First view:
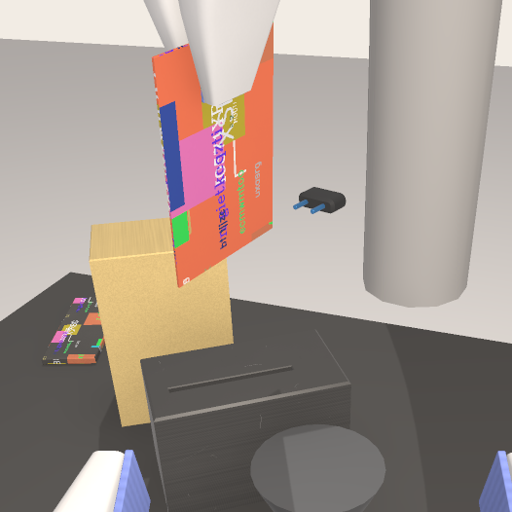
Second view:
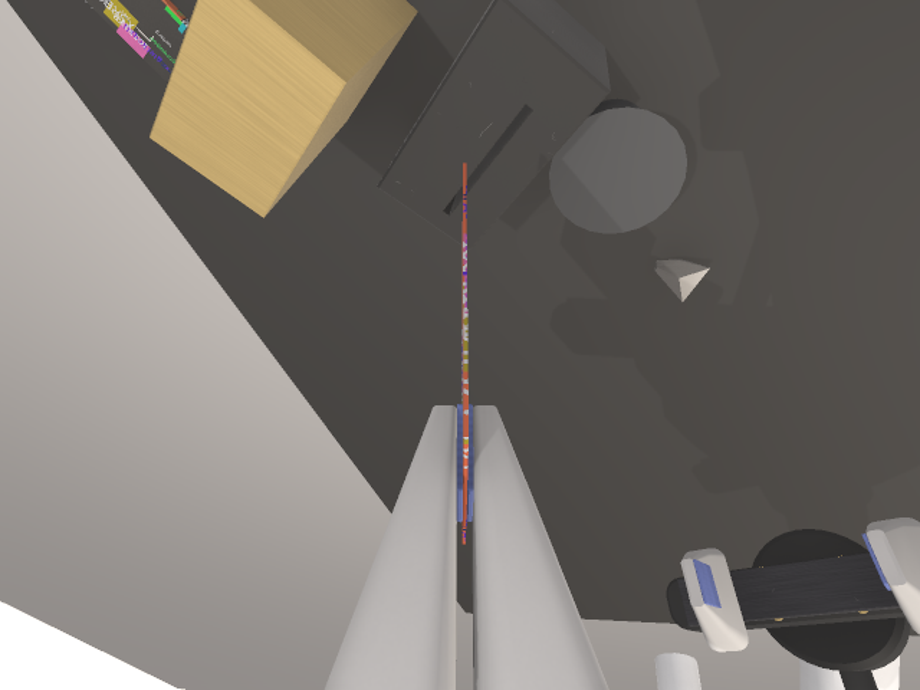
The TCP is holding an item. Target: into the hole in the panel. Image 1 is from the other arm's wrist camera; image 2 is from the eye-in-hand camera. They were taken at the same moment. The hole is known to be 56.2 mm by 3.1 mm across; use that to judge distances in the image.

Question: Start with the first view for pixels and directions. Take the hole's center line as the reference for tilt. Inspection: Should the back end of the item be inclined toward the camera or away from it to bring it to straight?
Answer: The back end should be inclined 12° away from the camera.
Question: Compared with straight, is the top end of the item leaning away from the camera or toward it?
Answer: Toward
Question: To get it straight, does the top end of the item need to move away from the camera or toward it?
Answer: Away
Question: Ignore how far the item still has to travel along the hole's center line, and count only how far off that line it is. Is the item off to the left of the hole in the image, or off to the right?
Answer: It's off to the right.
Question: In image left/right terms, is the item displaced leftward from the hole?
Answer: No
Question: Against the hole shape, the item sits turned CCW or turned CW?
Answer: CCW
